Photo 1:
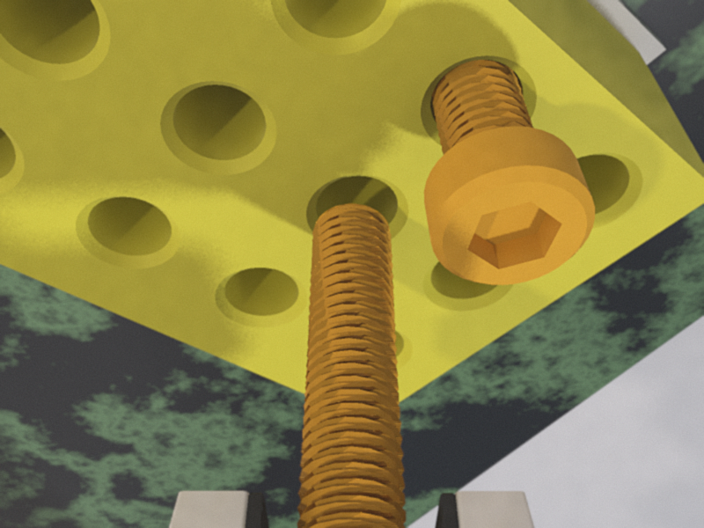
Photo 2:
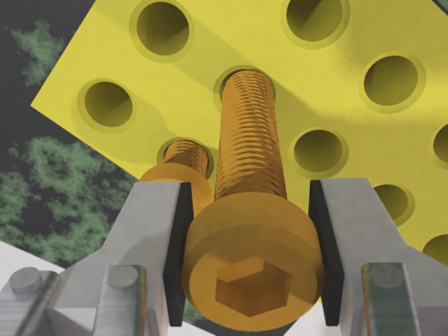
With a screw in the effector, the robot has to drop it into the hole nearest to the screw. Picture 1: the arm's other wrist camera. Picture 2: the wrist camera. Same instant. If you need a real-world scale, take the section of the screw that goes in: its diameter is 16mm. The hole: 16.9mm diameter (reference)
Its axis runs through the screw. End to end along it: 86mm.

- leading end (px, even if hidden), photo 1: [351, 231]
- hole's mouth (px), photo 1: [357, 214]
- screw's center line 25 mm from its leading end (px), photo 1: [351, 325]
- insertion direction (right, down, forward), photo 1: [-0.05, -0.73, 0.69]
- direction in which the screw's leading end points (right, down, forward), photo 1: [0.00, -0.70, 0.71]
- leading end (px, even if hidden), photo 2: [247, 92]
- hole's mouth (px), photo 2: [244, 95]
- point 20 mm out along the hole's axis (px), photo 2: [241, 120]
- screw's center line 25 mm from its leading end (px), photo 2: [248, 127]
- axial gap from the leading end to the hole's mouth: 2.9 mm
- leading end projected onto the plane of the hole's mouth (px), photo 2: [247, 89]
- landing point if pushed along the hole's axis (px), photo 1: [351, 221]
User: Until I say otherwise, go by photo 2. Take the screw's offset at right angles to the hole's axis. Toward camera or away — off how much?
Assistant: 2.2 mm toward the camera.
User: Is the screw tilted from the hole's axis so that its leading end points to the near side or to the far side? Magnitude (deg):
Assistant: near side, 2°
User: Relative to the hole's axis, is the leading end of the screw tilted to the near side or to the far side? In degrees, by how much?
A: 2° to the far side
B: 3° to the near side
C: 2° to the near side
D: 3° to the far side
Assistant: C
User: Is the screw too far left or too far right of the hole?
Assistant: right
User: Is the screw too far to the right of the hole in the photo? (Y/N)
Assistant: Y
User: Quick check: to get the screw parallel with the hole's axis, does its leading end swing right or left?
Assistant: right
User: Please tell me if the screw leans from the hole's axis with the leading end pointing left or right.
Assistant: left
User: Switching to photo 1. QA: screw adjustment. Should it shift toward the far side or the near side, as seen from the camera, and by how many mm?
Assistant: Near side, 2.0 mm
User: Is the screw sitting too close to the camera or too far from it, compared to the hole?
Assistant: Too far
